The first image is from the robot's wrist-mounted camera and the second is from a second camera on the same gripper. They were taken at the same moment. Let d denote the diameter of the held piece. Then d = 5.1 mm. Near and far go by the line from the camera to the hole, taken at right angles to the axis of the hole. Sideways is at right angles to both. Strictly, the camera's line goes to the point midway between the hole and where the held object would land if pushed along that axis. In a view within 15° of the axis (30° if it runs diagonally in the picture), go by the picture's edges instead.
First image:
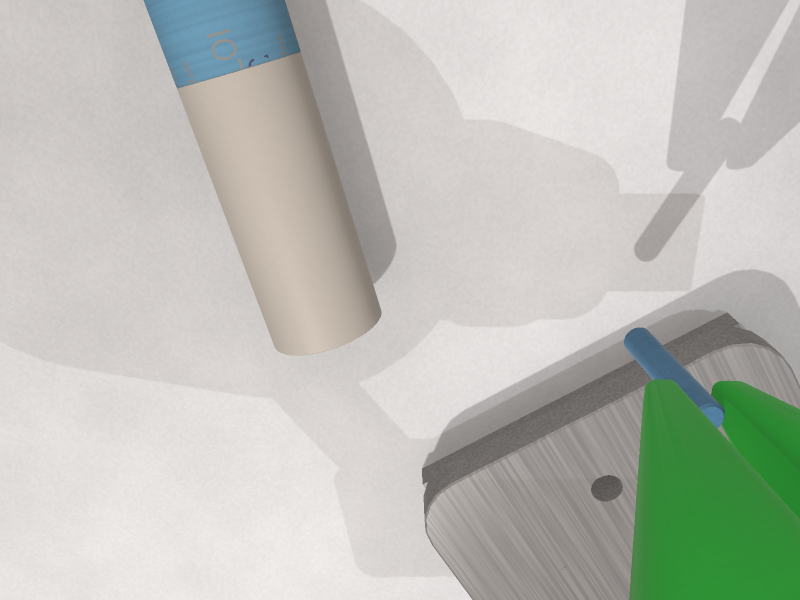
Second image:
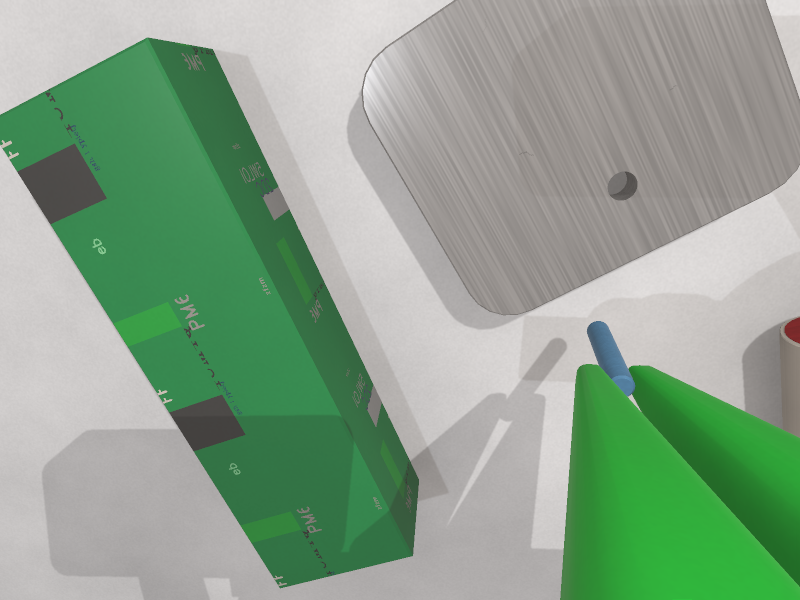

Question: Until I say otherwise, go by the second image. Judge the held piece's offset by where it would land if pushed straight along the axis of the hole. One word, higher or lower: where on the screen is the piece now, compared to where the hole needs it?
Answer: lower
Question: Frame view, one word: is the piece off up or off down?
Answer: down
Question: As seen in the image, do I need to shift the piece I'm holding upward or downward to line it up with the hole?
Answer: upward
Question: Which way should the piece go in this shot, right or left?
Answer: It should go right.
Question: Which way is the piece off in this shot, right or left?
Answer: It's off to the left.
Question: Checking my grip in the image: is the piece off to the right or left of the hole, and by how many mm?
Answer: Left, 1.5 mm
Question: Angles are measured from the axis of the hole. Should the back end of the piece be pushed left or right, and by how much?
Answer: Right, 4.7°
